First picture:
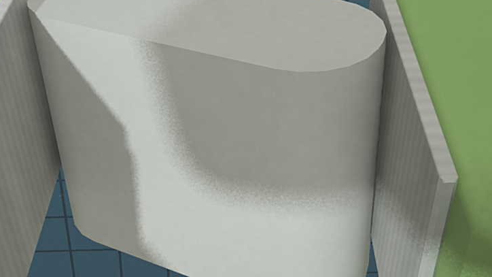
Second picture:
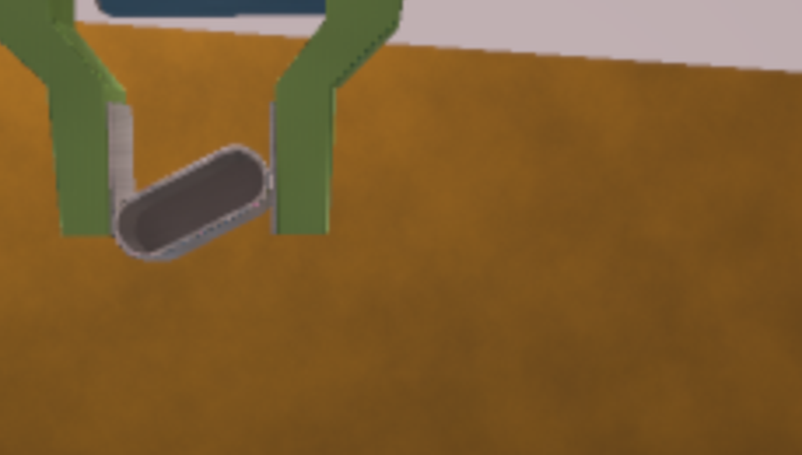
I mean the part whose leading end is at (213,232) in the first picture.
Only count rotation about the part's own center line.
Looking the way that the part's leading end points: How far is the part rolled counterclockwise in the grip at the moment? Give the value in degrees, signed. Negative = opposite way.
-27
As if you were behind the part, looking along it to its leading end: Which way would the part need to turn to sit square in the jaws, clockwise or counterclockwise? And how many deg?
27 degrees counterclockwise
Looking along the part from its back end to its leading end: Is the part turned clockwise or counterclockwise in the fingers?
clockwise
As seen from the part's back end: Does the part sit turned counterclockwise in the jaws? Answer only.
no
